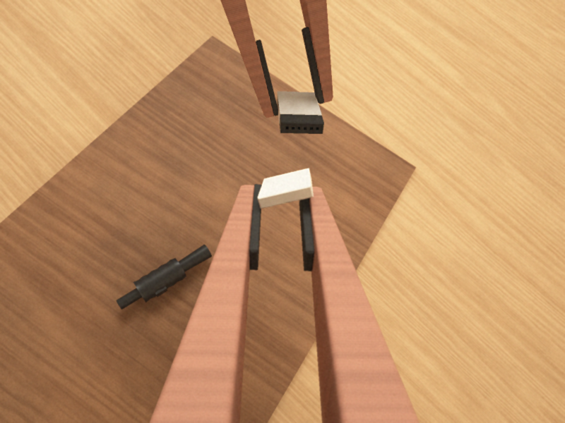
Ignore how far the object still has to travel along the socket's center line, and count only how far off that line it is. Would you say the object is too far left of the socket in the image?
Yes
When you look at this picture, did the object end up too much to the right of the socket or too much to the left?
left
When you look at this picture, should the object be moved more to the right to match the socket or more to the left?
right
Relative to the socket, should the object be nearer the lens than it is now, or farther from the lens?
Nearer
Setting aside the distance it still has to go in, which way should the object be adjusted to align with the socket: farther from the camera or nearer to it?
Nearer
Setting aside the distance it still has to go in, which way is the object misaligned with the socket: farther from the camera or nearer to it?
Farther
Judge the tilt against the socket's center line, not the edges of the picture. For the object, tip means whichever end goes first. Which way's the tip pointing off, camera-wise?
Away from the camera.
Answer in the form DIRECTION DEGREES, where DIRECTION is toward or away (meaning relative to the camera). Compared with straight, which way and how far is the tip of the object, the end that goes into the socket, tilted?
away 22
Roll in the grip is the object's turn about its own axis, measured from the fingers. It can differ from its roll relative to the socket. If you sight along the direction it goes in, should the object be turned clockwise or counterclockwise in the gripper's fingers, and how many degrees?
Clockwise, 16 degrees
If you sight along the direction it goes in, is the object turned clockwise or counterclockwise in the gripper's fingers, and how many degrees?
Counterclockwise, 16 degrees
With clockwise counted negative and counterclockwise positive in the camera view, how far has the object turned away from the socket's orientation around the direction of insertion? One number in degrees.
+17°
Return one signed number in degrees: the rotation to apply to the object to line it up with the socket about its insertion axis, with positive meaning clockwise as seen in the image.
17
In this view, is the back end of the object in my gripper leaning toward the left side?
Yes
